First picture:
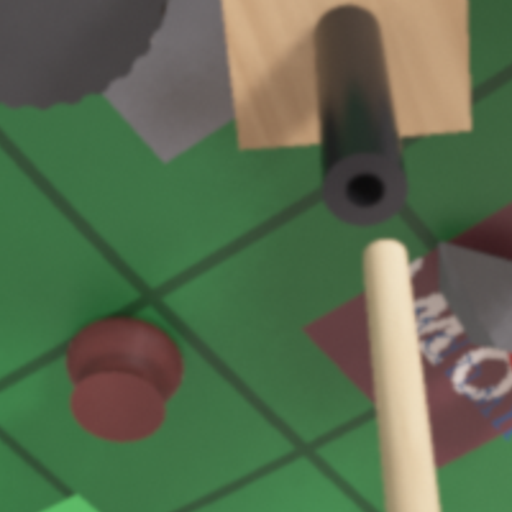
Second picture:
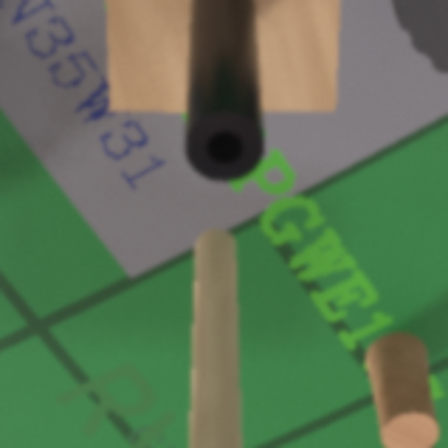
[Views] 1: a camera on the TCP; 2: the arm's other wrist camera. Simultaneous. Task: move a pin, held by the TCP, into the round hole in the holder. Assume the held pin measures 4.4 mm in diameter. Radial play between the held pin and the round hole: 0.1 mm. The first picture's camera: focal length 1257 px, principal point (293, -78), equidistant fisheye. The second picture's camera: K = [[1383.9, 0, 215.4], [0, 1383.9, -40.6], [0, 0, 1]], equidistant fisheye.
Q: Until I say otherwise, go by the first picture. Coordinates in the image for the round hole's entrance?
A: (365, 190)
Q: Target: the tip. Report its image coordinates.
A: (384, 255)
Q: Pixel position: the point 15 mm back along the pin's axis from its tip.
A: (396, 366)
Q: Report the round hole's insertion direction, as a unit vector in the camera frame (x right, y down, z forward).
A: [-0.01, -0.33, 0.94]
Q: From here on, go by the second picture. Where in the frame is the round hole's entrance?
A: (224, 147)
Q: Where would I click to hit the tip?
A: (215, 246)
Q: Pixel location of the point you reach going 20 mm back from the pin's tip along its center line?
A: (215, 327)
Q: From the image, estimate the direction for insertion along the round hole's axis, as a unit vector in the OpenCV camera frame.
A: [0.00, -0.36, 0.93]
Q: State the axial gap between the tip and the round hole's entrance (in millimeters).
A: 17.7
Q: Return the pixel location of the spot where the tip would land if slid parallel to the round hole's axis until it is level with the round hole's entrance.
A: (215, 168)
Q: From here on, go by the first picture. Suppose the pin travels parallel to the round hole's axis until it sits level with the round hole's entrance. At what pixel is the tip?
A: (373, 168)
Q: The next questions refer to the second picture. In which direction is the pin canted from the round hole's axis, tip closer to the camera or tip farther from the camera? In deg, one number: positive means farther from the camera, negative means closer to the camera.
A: +9
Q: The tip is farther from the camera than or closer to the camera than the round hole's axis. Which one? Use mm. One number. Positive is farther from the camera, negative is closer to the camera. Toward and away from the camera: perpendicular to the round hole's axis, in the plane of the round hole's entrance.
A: +2.9
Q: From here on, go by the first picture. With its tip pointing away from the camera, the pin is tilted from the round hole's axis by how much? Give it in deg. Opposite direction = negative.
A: -9
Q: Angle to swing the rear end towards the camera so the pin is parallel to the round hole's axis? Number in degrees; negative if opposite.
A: +9
